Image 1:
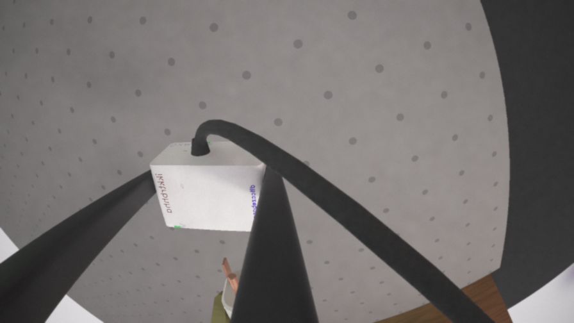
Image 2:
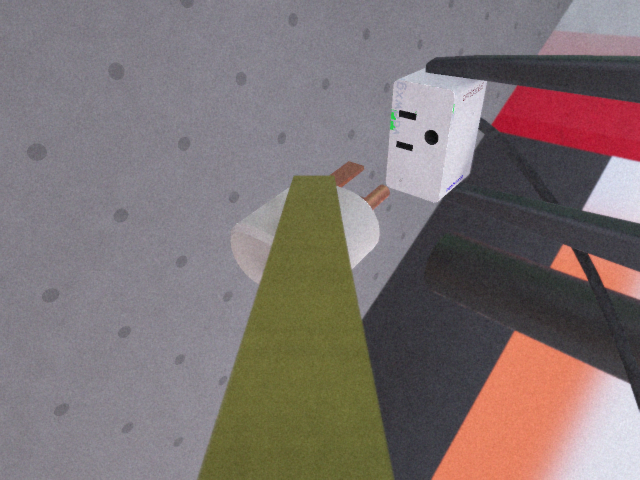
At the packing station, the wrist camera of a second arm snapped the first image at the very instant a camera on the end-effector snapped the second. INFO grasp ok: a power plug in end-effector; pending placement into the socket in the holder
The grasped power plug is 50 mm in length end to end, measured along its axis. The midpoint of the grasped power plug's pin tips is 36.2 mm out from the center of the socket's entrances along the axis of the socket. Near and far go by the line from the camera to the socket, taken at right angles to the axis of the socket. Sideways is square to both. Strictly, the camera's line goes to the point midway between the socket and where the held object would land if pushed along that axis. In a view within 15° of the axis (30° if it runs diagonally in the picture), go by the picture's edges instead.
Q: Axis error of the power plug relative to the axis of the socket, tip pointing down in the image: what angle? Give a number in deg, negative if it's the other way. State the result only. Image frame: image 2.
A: -4

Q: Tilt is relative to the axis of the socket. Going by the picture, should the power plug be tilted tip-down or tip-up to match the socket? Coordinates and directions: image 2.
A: tip-down

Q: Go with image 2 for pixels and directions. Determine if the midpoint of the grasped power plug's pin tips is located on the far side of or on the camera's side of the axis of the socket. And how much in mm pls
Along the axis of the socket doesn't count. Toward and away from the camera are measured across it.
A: Far side, 3 mm

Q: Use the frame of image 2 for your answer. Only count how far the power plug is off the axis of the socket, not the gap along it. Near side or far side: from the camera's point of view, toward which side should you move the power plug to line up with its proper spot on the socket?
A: Near side
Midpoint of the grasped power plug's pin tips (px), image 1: (233, 267)
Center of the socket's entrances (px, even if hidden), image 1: (210, 212)
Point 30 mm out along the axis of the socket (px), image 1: (220, 256)
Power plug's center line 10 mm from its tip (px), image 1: (237, 279)
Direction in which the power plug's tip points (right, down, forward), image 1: [-0.11, -0.90, -0.42]
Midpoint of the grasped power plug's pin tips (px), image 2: (369, 185)
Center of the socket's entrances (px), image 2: (417, 133)
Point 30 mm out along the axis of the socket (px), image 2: (375, 159)
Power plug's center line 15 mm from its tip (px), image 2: (344, 206)
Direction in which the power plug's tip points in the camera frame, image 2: [0.61, -0.51, 0.60]
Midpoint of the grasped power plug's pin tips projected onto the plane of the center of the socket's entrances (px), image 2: (420, 151)
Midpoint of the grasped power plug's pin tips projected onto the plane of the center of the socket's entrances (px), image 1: (223, 215)

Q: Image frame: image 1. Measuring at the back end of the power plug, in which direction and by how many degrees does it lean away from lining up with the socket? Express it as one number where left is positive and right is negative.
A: -6°

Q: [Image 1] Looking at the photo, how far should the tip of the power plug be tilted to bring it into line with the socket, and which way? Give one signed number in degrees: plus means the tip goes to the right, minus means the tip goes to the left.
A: 6°

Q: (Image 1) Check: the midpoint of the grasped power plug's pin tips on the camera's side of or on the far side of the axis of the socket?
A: Camera's side
